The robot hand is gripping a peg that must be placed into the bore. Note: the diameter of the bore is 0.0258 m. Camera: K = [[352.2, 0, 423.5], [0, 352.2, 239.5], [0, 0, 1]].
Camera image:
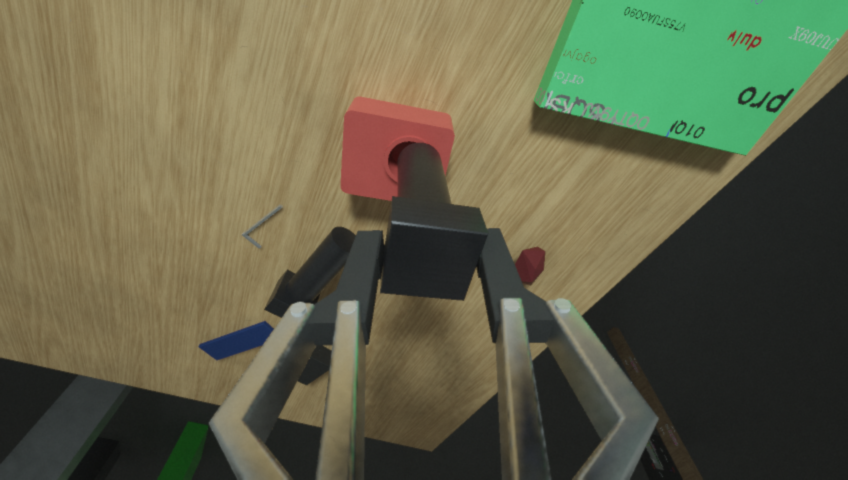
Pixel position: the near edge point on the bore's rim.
[410, 141]
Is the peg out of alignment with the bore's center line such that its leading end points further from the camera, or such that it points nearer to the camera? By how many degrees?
0 degrees
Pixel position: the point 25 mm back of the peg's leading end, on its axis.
[421, 184]
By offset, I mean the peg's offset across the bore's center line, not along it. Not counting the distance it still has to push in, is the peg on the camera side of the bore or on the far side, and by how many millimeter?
On the camera side, 2.5 mm.
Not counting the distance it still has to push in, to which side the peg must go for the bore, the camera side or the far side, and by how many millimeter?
To the far side, 2.5 mm.
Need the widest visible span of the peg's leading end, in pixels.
44
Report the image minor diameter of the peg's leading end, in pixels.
41
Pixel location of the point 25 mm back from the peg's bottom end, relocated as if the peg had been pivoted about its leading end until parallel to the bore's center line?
[418, 184]
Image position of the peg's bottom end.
[419, 163]
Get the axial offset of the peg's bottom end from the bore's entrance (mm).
6.7
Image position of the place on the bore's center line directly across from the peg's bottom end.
[409, 167]
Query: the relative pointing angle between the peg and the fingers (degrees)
3
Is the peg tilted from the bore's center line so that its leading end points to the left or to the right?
left
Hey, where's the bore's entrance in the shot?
[409, 162]
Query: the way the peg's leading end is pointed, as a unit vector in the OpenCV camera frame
[-0.06, -0.60, 0.80]
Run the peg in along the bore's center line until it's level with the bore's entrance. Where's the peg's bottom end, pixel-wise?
[419, 159]
